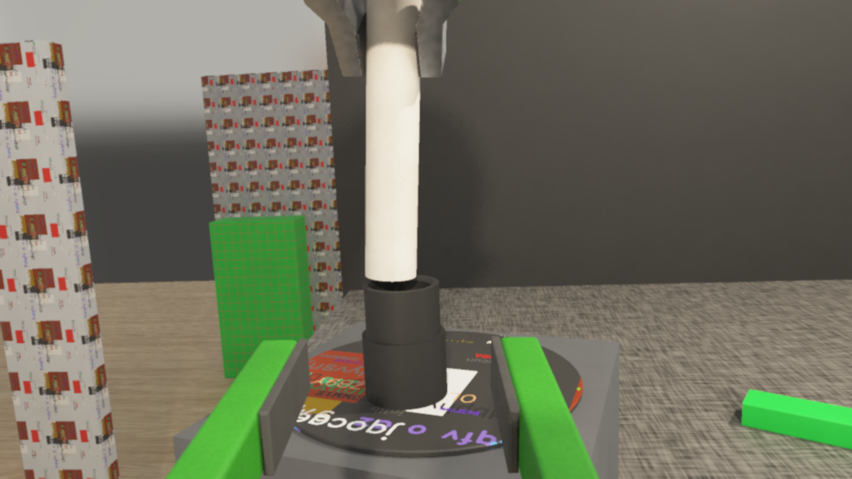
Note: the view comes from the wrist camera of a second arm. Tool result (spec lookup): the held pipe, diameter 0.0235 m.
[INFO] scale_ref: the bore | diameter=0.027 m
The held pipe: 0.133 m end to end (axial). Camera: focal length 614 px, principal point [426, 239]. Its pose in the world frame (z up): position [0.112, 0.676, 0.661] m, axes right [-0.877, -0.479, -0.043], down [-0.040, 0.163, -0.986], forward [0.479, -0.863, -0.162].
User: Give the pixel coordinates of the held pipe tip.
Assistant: [390, 275]

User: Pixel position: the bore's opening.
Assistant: [401, 283]

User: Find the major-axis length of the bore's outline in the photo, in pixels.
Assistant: 59 px

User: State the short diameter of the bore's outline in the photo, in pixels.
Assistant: 14 px

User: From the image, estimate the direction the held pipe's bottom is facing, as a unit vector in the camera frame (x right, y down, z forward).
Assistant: [-0.02, 0.99, 0.17]

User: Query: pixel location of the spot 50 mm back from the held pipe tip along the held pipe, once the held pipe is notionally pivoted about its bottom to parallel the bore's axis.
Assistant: [384, 166]

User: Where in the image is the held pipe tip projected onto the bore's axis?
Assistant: [400, 277]

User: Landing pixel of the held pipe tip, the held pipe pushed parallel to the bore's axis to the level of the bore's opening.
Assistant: [391, 280]

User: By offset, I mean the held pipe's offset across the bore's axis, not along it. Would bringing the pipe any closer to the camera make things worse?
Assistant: No

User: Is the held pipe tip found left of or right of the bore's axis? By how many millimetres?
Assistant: Left, 4.6 mm

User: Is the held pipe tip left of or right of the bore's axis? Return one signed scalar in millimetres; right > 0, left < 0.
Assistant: -4.6

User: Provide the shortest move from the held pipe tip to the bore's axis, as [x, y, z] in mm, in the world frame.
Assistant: [-6.8, 2.3, 0.0]

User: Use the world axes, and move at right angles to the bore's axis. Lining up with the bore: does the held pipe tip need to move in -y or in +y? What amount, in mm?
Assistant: +y, 2.3 mm

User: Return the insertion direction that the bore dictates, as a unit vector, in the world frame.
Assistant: [0.00, 0.00, -1.00]

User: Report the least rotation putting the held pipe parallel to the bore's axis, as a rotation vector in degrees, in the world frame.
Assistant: [-1, 4, 0]
